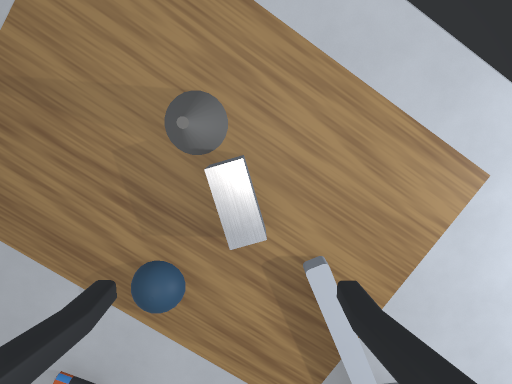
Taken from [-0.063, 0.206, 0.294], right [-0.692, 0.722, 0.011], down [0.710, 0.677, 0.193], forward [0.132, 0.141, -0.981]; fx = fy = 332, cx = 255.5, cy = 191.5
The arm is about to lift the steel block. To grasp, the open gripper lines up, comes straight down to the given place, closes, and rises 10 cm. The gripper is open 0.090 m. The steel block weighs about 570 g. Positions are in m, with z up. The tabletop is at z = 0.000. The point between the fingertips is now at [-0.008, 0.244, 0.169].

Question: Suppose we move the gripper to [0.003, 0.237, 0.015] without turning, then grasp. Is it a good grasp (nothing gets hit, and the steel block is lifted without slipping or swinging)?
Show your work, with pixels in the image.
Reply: Open fingertips: [172, 207] and [277, 207]
Their height above the table: 0.015 m
Way in: clear.
The fingers overlap it by 0.018 m from their tips.
Width at the pads: 0.033 m
Once gripped, the pads press on it about 10° from head-on.
Weight: about 570 g
Center of mass: [237, 201], 0.007 m horizontally from the middle of where it's gripped
The pads can hold that.
Answer: Yes

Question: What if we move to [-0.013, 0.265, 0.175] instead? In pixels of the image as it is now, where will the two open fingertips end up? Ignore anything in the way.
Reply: [159, 323] and [386, 322]

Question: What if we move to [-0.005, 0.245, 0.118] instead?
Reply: [150, 251] and [311, 251]

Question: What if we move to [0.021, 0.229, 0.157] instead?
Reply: [59, 299] and [260, 299]

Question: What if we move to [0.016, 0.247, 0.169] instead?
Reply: [84, 333] and [299, 333]

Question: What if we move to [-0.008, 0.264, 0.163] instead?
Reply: [156, 312] and [364, 312]

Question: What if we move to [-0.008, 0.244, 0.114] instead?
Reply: [154, 244] and [313, 244]
